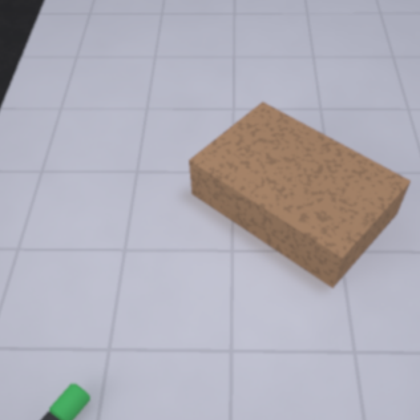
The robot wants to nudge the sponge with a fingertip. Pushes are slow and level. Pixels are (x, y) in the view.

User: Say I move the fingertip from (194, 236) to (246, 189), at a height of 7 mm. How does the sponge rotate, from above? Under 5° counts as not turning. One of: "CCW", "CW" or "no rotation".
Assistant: CW
